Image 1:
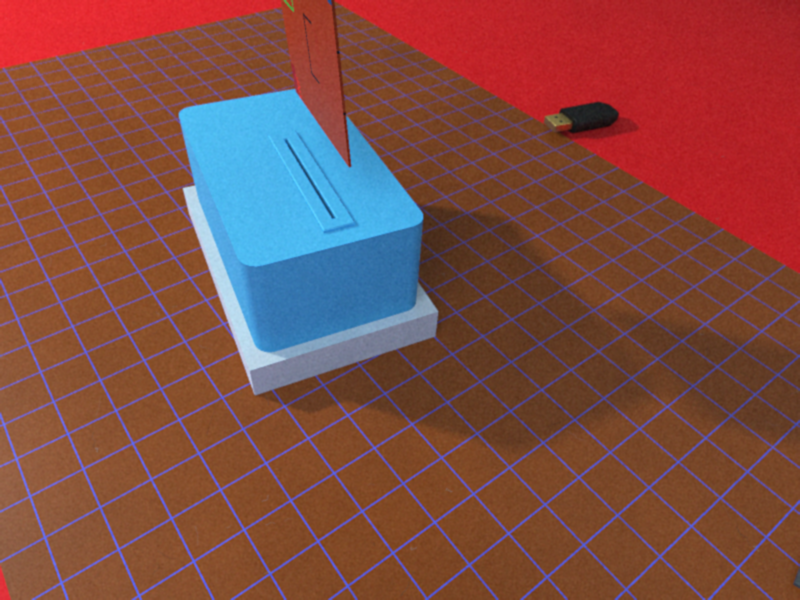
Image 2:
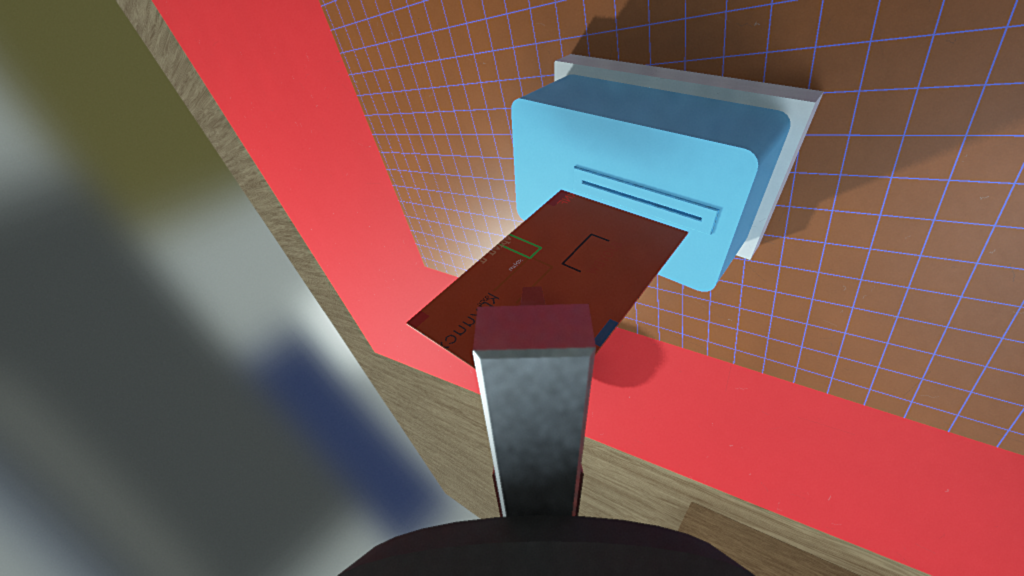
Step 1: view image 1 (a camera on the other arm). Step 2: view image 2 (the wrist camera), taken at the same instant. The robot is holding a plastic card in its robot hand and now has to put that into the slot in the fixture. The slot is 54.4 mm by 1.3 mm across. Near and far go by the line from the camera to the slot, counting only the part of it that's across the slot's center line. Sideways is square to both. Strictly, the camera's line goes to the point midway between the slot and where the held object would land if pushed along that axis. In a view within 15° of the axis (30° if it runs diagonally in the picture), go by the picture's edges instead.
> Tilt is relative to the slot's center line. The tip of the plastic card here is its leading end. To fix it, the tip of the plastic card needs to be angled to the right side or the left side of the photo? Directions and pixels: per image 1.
It needs to be angled to the left side.
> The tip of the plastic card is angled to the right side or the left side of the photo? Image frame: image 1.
It is angled to the right side.
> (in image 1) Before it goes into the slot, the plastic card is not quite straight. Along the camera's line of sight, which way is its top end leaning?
Toward the camera
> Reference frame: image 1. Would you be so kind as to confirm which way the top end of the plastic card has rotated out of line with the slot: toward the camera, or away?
Toward
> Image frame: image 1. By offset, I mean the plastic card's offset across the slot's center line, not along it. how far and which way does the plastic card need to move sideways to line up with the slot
5.8 mm left
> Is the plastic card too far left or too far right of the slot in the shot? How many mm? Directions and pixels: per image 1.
Right, 5.8 mm
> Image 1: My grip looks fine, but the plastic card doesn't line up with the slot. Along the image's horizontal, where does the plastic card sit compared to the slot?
To the right of it.
